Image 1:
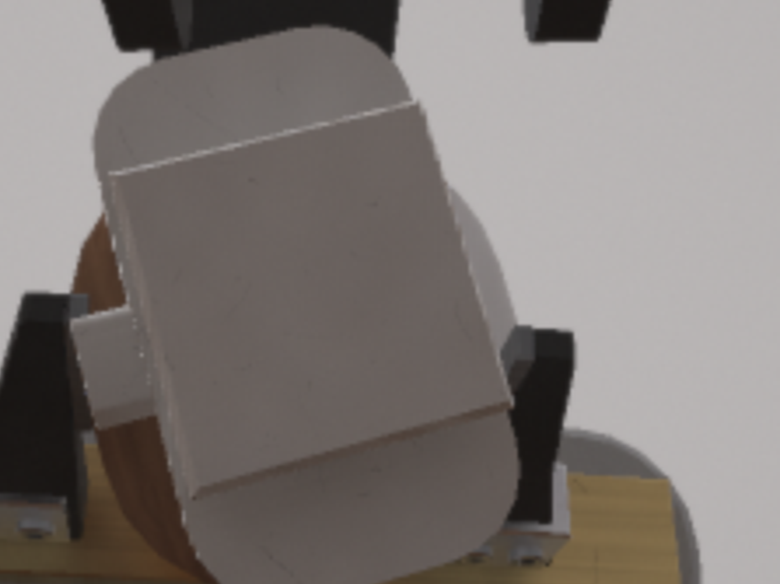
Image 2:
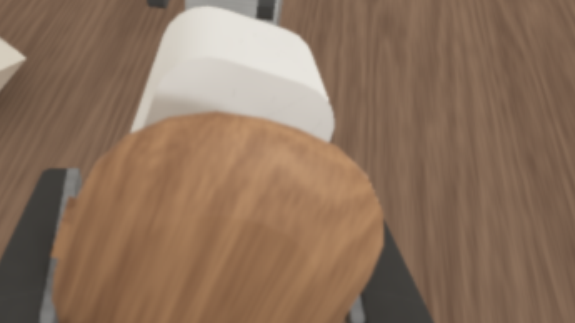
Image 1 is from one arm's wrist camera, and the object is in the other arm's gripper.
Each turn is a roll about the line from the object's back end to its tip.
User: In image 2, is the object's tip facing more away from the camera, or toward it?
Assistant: away

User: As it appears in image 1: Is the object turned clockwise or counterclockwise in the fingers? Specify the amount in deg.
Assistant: 19° counterclockwise

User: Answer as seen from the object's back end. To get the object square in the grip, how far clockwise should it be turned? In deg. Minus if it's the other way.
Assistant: -19
